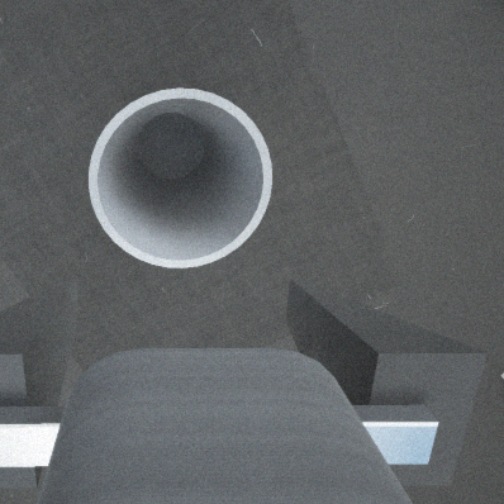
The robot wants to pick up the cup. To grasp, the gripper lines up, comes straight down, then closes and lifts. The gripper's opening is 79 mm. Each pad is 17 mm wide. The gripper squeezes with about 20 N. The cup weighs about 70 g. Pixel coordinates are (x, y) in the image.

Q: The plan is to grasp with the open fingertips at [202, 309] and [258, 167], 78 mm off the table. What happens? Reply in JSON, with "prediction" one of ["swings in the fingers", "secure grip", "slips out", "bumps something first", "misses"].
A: {"prediction": "bumps something first"}
